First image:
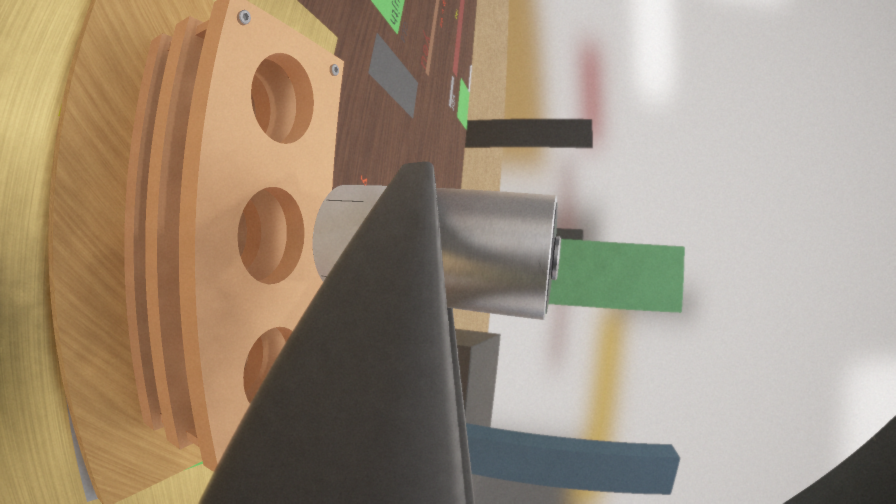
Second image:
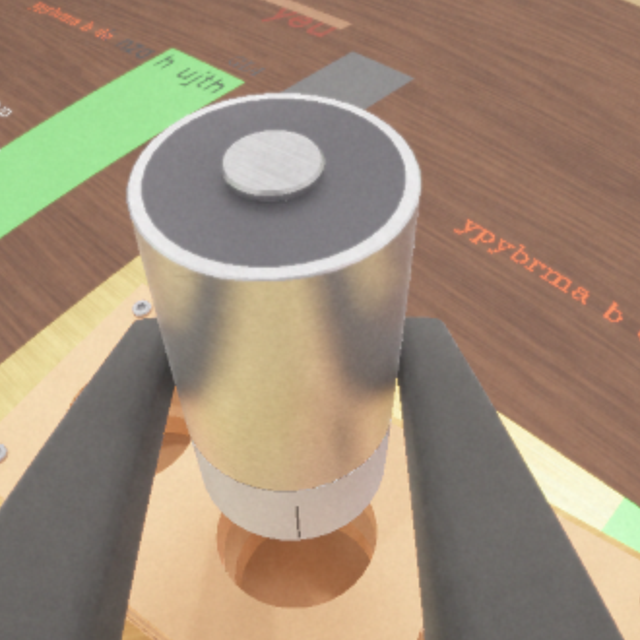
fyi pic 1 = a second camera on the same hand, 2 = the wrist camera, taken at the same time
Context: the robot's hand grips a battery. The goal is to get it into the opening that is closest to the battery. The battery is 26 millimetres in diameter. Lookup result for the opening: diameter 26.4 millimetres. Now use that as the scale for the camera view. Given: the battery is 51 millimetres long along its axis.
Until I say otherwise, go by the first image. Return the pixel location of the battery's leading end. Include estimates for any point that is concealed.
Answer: [342, 237]

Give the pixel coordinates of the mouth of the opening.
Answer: [273, 235]

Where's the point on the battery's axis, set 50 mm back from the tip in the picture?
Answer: [552, 258]

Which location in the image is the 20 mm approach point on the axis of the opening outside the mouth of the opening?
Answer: [331, 238]

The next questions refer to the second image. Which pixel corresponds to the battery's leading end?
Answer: [292, 455]

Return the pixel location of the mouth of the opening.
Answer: [296, 531]

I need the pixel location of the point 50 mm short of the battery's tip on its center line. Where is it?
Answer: [272, 170]

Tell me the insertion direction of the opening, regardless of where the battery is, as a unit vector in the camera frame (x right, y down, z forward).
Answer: [0.05, 0.58, 0.81]

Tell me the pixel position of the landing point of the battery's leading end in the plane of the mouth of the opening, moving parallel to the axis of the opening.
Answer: [304, 519]

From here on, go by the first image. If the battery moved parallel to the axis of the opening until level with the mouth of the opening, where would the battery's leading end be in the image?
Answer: [280, 234]

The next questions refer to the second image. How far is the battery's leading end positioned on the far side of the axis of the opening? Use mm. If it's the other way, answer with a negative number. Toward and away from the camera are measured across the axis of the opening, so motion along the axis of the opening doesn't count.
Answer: 2

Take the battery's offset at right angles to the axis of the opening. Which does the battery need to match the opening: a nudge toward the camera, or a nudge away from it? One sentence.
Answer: It needs a nudge toward the camera.

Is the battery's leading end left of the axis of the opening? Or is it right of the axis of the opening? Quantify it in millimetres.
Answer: Right, 2 mm

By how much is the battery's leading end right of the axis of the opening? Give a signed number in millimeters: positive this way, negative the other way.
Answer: 2

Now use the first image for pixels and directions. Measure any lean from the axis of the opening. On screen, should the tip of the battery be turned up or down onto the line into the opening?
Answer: down
